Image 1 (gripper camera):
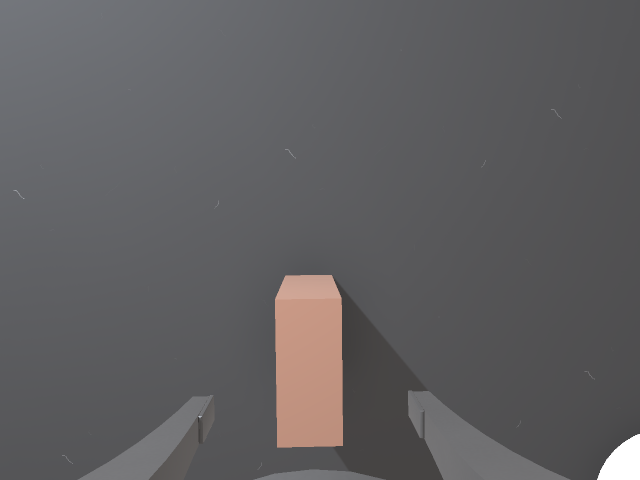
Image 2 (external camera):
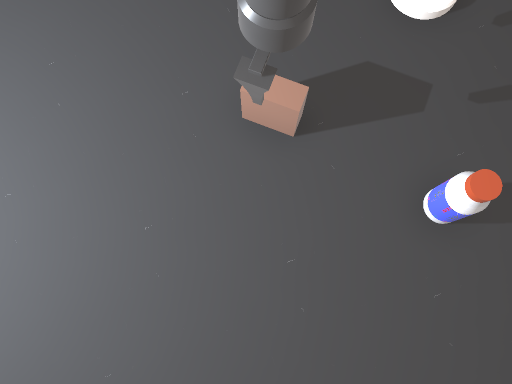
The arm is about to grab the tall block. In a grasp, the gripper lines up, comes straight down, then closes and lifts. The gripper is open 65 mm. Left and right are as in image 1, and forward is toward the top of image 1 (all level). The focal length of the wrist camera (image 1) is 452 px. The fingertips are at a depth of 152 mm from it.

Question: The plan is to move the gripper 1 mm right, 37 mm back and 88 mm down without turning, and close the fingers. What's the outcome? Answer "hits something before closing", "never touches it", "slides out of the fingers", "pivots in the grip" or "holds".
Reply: holds
